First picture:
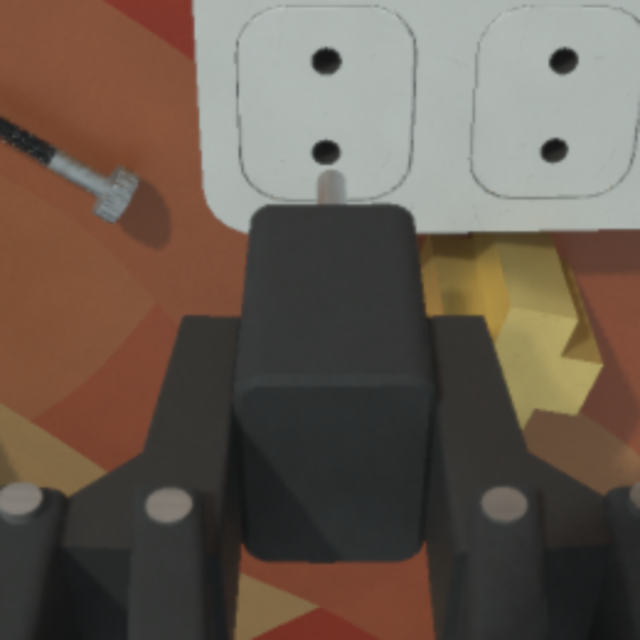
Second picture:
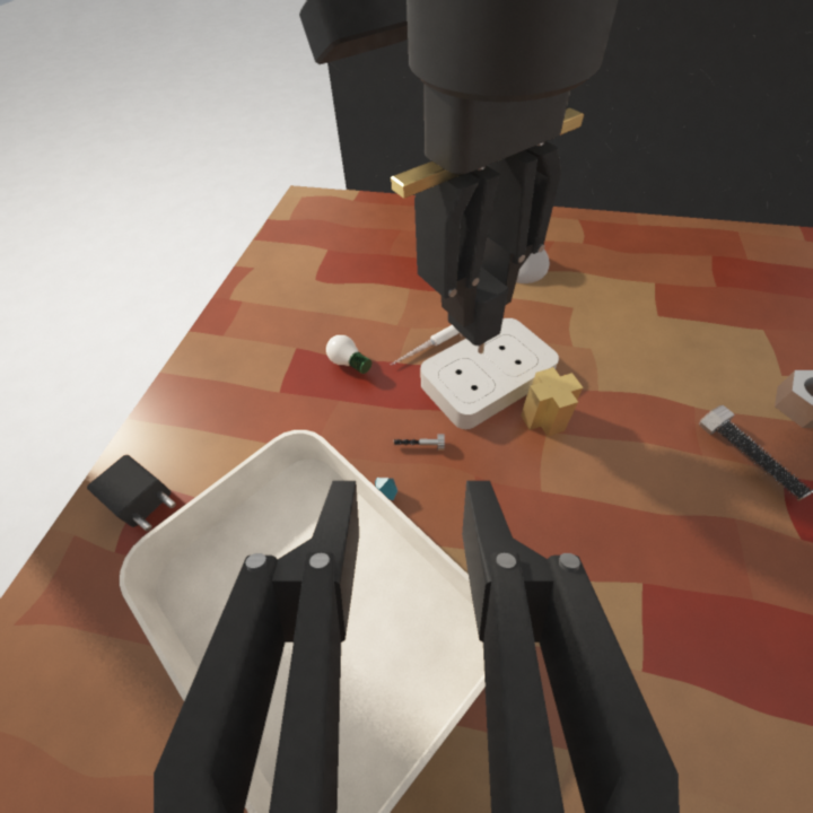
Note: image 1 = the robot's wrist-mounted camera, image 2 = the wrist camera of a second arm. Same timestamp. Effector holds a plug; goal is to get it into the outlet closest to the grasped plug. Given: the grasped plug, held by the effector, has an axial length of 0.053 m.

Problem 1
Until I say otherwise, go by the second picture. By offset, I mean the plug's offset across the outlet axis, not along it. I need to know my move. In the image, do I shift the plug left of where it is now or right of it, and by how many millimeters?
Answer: Left of it, 1 mm
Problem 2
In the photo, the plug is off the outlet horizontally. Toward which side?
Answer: The right side
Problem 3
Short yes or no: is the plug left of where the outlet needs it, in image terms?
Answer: No
